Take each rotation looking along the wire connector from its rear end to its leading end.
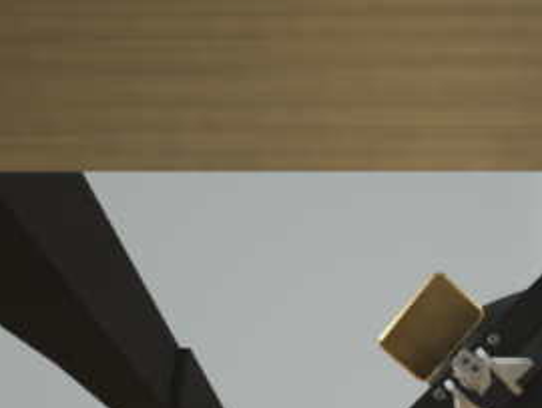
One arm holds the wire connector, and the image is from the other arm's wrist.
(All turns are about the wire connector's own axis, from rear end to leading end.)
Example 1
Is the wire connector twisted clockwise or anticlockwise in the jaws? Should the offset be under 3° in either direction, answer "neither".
clockwise
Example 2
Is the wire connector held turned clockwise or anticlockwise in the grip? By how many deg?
9.8° clockwise
